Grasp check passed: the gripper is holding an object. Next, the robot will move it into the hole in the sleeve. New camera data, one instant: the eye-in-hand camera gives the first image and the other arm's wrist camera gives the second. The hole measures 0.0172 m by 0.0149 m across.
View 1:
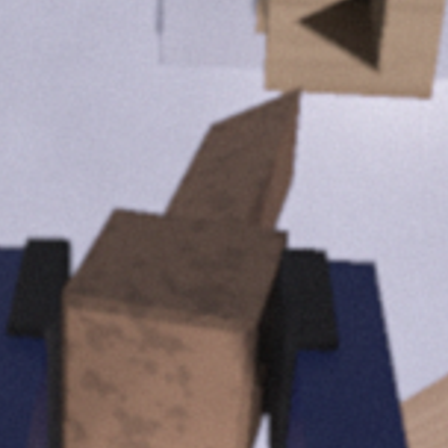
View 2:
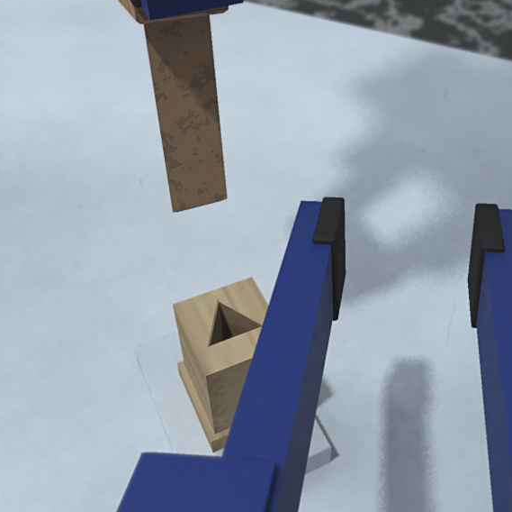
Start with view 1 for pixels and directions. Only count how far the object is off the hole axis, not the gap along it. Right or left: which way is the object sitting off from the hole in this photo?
left
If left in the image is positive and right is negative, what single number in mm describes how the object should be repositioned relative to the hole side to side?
-14.0 mm
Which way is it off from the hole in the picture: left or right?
Left
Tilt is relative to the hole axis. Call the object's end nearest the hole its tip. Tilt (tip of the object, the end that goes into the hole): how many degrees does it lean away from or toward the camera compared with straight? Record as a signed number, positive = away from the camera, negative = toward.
3°
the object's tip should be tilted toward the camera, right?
yes
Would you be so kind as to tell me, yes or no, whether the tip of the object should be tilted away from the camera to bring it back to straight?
No
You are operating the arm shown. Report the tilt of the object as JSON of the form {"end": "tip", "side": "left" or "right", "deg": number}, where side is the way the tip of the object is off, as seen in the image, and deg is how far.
{"end": "tip", "side": "right", "deg": 8}
